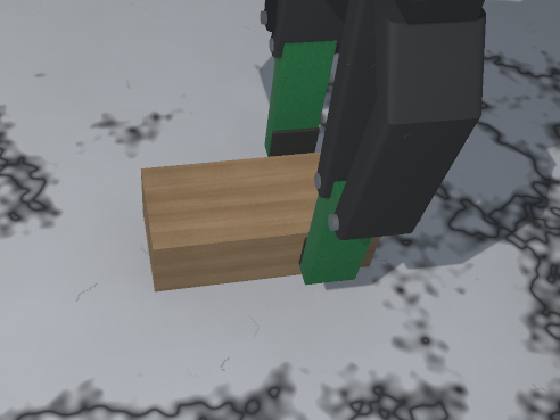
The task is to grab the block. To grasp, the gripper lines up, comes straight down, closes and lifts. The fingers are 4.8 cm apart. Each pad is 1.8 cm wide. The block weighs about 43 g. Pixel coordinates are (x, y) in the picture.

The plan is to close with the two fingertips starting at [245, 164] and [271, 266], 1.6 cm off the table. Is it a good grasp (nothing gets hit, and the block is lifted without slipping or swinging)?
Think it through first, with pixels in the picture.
Way in: clear.
The fingers overlap it by 0.9 cm from their tips.
Width at the pads: 3.6 cm
Once gripped, the pads press on it head-on.
Weight: about 43 g
Center of mass: [257, 218], 0.0 cm horizontally from the middle of where it's gripped
The pads can hold that.
Answer: Yes
